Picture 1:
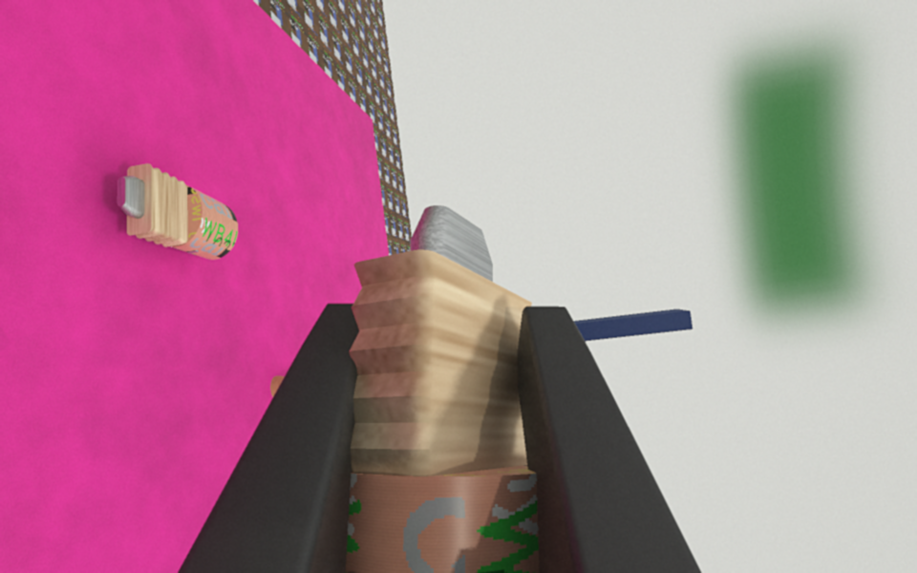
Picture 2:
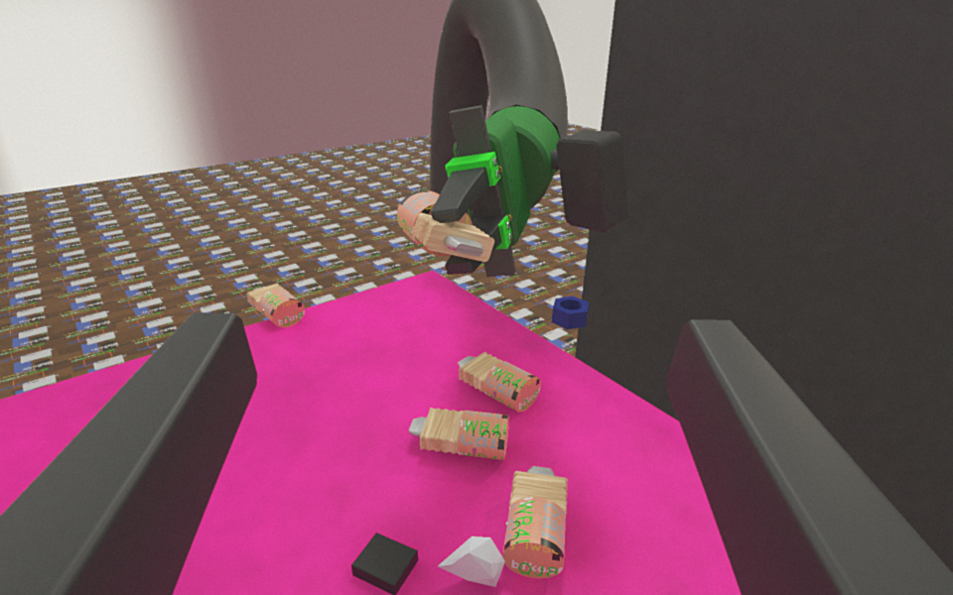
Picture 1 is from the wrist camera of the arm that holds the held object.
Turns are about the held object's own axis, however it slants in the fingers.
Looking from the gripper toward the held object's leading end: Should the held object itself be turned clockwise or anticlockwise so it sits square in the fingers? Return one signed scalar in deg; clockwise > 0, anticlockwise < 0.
32

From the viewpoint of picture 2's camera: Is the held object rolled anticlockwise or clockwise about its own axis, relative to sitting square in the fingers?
clockwise
